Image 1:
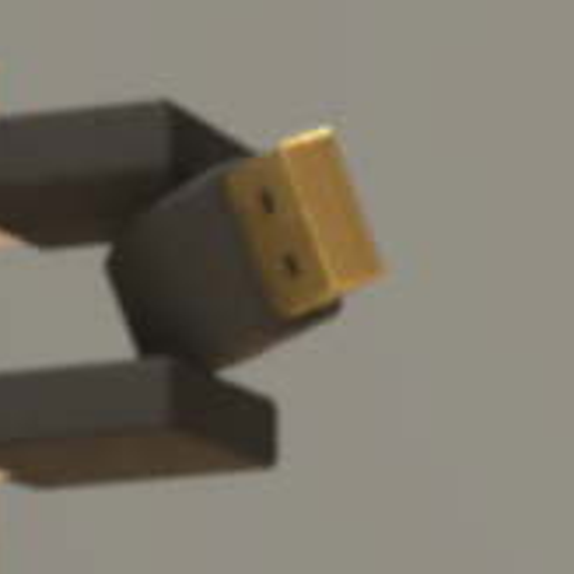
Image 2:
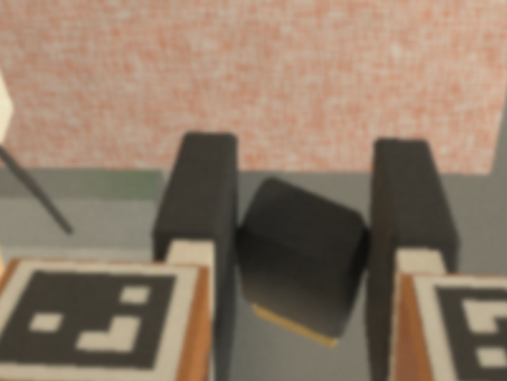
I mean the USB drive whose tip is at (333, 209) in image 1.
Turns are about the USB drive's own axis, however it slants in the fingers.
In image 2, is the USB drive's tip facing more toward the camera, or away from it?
Away
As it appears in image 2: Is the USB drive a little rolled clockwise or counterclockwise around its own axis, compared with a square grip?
Clockwise
